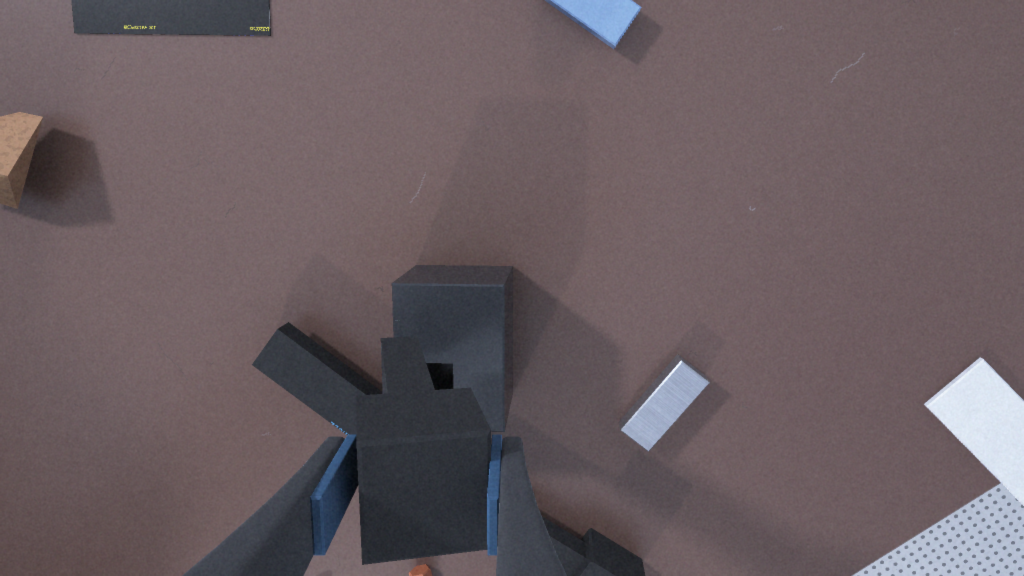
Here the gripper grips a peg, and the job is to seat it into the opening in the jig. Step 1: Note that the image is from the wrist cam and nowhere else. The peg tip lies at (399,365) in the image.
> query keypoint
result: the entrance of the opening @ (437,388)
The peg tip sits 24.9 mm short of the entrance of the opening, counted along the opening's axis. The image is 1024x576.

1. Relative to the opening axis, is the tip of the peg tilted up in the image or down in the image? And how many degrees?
0°
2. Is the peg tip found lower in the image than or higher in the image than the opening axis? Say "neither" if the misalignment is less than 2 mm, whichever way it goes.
Higher
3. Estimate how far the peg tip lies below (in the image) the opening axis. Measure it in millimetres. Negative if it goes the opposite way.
-16.9
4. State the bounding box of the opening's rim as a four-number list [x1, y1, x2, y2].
[419, 362, 453, 414]
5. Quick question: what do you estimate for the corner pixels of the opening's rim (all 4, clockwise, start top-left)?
(419,362), (453,363), (453,414), (421,413)
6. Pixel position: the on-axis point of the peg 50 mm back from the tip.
(410,417)
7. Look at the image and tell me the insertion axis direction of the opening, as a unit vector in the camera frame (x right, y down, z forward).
[0.07, -0.18, 0.98]
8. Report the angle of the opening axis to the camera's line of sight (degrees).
21°
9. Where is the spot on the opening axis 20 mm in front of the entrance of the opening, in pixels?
(427,407)
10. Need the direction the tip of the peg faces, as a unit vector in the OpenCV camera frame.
[-0.22, -0.19, 0.96]
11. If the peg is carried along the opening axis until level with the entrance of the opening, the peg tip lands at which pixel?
(414,346)
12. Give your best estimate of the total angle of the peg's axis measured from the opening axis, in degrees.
16°
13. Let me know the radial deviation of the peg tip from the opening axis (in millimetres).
18.8 mm
